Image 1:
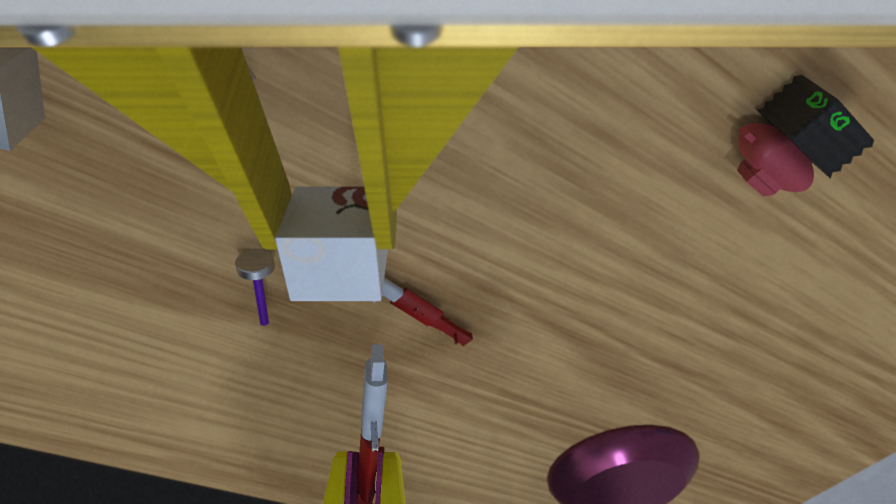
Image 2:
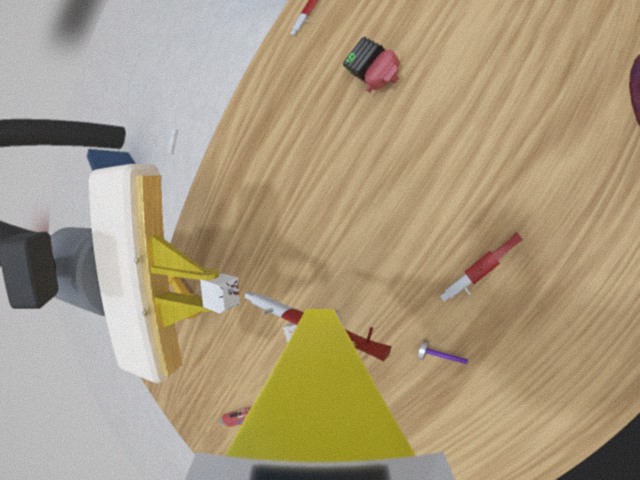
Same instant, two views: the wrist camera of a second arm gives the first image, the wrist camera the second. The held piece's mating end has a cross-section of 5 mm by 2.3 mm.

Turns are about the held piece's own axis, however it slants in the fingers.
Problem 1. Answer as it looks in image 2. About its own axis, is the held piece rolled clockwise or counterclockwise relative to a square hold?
Clockwise
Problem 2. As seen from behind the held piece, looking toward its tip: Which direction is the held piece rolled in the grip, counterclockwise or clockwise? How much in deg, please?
9° clockwise
